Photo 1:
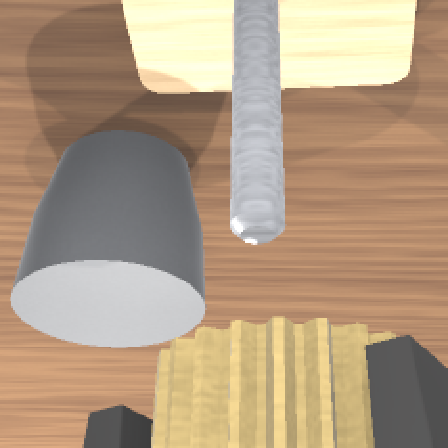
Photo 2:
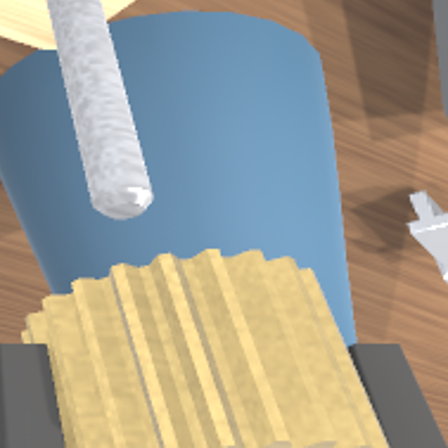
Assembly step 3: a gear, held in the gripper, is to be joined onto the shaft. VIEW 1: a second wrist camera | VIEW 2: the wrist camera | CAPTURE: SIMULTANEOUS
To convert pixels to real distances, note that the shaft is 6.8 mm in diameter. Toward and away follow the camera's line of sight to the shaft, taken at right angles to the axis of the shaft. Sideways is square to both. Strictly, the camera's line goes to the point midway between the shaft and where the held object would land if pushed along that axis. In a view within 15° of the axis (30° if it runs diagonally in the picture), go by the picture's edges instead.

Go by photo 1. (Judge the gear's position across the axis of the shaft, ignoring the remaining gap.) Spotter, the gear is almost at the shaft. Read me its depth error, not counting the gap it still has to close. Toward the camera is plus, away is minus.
-4.6 mm
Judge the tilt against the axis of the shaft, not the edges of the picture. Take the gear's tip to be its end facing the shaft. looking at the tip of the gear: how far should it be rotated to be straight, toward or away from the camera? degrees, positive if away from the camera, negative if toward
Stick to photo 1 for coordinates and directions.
+4°
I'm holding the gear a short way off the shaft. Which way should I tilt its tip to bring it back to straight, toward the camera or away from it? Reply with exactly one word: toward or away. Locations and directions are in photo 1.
away
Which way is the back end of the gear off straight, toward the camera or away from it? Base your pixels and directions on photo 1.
Away from the camera, by 4°.
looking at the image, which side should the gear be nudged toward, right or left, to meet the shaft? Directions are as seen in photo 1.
left
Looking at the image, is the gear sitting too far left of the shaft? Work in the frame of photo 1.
No
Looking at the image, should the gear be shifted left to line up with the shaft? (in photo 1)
Yes
